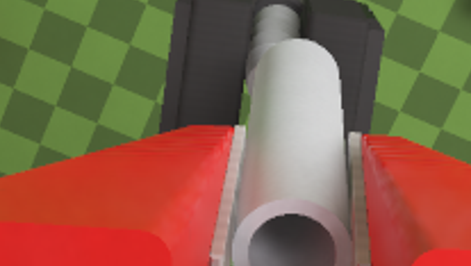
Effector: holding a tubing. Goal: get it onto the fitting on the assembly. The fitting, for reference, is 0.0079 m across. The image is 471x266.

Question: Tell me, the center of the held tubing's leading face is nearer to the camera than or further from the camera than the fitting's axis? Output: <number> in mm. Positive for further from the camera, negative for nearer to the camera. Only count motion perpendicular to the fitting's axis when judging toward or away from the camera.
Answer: -1.7
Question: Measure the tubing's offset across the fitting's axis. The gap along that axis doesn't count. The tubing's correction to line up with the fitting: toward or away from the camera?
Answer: Away
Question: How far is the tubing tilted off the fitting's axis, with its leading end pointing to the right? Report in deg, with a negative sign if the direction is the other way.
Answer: -1
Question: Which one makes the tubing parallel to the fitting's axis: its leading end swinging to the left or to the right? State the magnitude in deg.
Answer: Right, 1°
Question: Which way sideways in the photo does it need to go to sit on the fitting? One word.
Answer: left
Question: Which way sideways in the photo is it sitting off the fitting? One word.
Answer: right
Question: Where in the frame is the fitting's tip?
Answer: (269, 84)
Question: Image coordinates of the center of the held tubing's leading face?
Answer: (296, 78)
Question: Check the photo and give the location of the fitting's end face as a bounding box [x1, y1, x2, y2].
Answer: [246, 63, 291, 106]
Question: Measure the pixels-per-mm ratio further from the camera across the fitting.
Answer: 7.0
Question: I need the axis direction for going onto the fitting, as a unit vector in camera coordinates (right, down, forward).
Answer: [0.05, -0.28, 0.96]
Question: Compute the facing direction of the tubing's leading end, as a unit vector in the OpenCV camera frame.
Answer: [0.03, -0.29, 0.96]
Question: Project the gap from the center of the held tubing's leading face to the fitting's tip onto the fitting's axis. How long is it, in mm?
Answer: 1.2 mm
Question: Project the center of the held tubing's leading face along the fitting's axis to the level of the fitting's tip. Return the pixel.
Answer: (297, 75)
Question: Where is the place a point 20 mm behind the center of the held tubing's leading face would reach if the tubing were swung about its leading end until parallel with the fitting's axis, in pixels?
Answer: (293, 133)
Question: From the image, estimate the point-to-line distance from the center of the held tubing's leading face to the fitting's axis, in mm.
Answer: 4.0 mm
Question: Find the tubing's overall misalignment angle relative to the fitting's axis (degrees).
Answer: 1°
